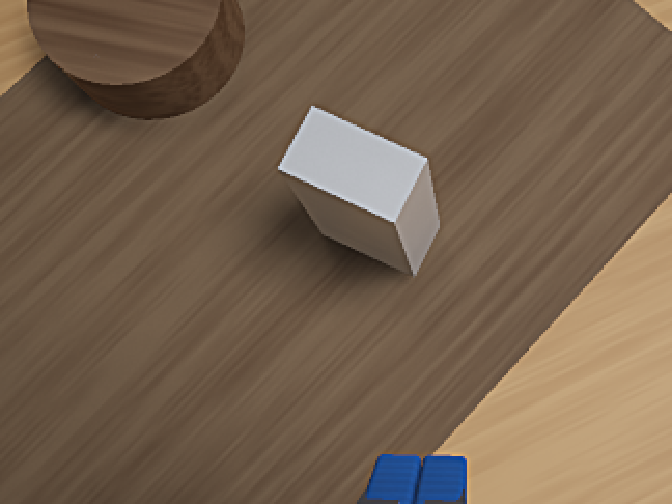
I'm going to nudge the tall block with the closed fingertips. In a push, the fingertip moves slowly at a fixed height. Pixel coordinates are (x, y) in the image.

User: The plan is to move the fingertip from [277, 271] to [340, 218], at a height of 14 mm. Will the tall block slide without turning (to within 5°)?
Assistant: No
